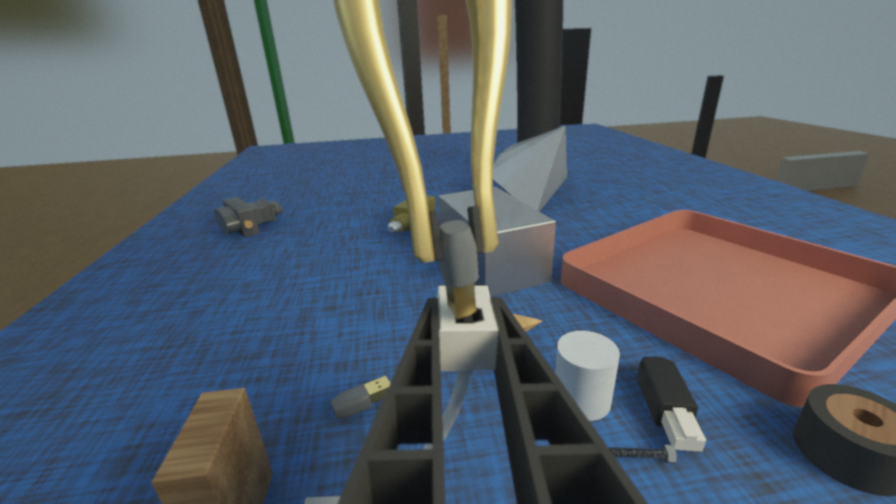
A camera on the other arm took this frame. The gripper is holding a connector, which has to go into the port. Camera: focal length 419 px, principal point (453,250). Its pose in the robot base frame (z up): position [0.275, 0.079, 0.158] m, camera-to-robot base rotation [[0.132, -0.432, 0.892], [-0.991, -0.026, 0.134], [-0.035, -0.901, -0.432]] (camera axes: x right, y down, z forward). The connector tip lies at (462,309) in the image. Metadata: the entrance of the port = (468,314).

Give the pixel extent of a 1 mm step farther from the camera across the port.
1.7
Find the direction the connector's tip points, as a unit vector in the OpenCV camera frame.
[0.09, 0.88, 0.47]
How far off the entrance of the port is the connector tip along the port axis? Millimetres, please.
2.3 mm
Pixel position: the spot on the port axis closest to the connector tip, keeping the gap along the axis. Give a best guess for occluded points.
(469,308)
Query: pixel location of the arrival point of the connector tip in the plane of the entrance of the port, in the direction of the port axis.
(462,315)
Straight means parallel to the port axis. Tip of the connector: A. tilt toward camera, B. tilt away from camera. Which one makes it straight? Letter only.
A
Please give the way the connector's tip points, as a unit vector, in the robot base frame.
[0.05, -0.05, -1.00]
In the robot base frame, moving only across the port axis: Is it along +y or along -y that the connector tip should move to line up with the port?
-y
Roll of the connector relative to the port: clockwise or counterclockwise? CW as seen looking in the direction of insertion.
Counterclockwise
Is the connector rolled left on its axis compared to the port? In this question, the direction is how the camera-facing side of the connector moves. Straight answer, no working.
No
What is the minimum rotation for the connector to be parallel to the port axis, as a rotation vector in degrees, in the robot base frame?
[6, 4, 0]
